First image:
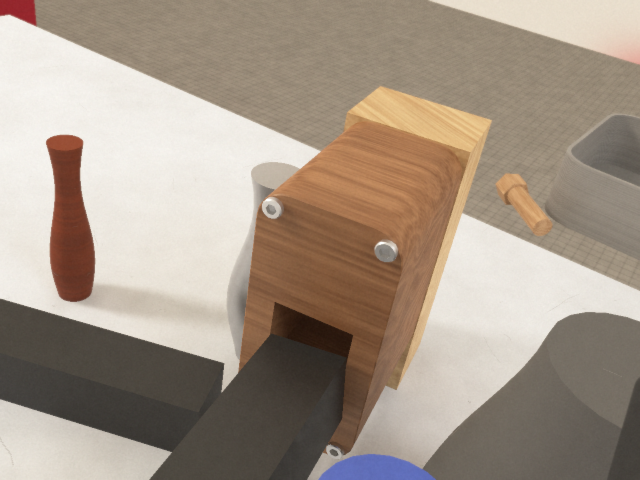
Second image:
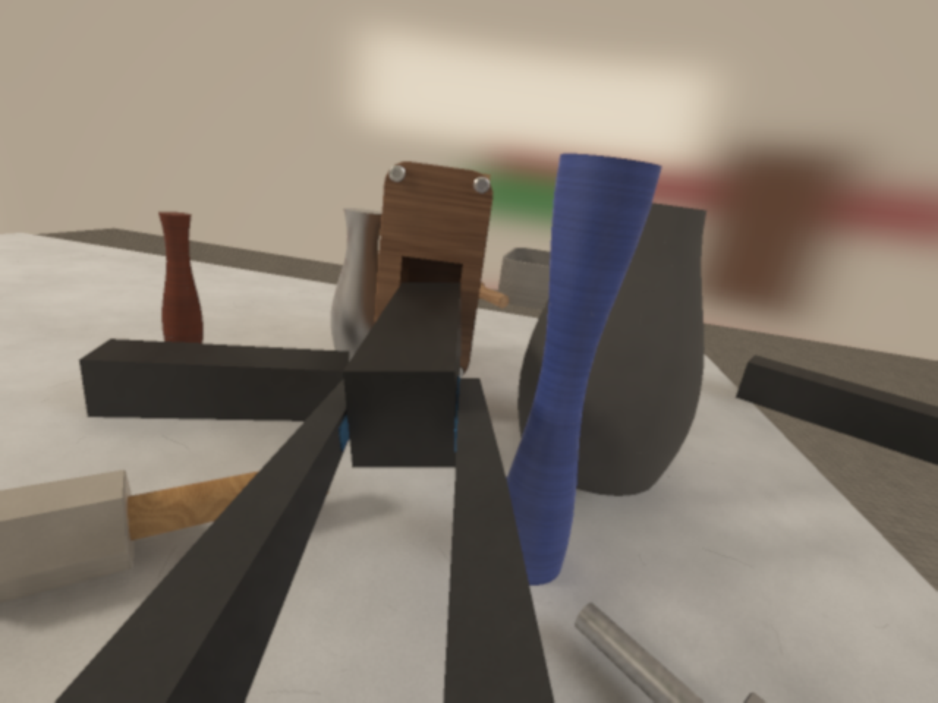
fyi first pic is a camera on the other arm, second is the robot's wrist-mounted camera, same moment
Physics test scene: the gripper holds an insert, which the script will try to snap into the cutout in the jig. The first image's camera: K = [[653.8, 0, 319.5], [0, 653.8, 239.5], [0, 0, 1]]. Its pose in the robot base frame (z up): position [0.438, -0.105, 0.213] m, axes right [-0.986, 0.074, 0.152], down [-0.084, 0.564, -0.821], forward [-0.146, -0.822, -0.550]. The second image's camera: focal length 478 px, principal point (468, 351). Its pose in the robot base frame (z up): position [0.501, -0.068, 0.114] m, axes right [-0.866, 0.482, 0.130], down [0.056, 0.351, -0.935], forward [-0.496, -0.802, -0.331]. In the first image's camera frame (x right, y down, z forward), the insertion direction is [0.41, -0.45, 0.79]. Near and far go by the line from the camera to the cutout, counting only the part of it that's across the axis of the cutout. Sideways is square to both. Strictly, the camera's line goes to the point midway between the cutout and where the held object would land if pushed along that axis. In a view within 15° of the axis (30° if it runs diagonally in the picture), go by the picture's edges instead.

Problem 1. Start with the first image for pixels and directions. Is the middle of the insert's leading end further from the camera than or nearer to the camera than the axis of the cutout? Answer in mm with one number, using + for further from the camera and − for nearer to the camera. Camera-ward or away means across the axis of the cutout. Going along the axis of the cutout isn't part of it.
8.1

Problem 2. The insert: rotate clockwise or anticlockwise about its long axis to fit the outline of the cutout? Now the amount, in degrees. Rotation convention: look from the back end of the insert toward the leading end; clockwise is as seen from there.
7° clockwise

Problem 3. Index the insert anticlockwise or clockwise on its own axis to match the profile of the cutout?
Clockwise
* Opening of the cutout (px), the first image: (307, 350)
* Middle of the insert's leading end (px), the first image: (307, 376)
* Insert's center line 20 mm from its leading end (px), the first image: (278, 417)
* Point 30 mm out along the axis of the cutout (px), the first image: (262, 411)
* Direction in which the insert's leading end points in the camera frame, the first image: [0.41, -0.45, 0.79]
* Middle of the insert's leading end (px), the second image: (432, 311)
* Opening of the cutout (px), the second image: (429, 289)
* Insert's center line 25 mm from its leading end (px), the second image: (427, 326)
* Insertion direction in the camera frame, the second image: [0.00, -0.33, 0.94]
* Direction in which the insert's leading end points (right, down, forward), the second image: [0.00, -0.33, 0.94]
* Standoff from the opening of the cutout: 1.8 mm
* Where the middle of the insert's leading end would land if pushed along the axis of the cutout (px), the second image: (432, 310)
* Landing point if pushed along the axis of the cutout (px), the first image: (309, 373)
